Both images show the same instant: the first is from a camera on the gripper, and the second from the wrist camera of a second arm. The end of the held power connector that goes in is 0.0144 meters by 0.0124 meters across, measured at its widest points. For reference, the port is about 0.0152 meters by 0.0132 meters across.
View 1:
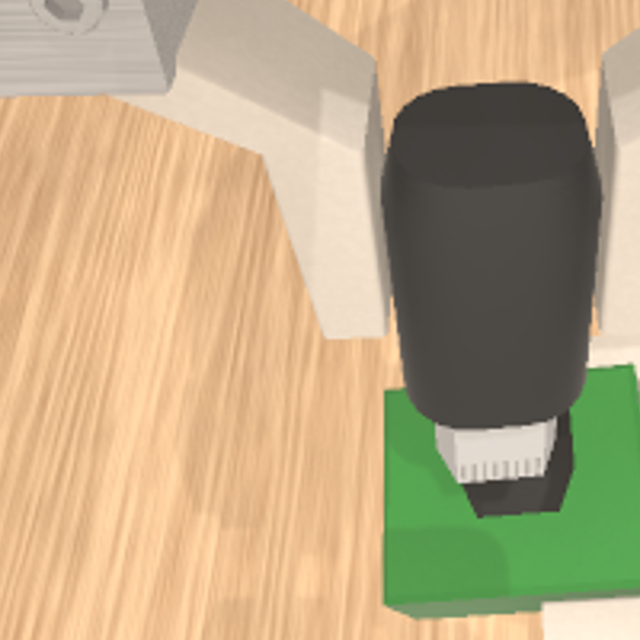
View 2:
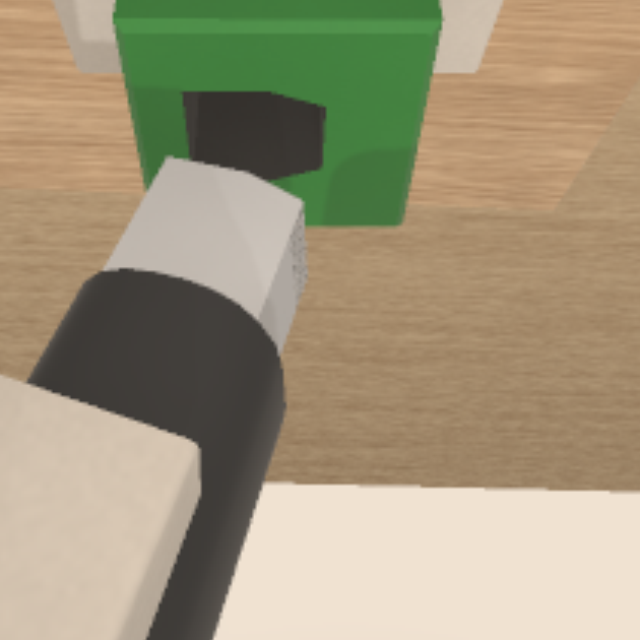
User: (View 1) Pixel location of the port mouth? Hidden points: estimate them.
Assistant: [515, 462]
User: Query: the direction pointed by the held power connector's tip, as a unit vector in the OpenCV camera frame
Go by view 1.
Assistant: [0.02, 0.72, 0.69]
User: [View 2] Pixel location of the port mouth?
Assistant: [255, 138]
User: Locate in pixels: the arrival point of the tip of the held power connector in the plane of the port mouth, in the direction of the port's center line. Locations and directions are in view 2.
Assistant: [243, 144]
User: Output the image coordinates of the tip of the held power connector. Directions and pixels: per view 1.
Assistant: [495, 435]
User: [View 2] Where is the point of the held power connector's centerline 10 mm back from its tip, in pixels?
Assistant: [200, 315]
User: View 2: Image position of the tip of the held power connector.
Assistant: [240, 223]
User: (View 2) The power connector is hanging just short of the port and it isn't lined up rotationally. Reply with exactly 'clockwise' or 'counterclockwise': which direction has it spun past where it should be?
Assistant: counterclockwise
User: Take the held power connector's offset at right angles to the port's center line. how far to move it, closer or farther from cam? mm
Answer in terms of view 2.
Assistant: closer, 1 mm
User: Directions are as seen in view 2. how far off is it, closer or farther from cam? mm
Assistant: farther, 1 mm
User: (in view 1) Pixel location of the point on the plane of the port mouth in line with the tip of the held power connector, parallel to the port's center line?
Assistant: [507, 453]
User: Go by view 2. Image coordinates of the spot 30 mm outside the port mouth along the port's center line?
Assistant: [248, 480]
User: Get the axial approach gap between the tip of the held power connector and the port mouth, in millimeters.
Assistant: 9
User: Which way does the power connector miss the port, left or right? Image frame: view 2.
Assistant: left
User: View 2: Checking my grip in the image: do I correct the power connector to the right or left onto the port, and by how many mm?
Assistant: Right, 1 mm
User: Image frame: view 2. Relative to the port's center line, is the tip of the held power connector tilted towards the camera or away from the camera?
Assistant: Away
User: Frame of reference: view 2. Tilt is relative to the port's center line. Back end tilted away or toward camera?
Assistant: toward
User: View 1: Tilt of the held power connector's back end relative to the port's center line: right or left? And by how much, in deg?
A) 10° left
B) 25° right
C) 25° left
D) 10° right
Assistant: D
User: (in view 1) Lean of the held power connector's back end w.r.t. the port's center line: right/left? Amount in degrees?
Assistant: 10° right
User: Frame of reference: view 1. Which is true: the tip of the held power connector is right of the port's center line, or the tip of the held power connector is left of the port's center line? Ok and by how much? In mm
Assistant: 1 mm left
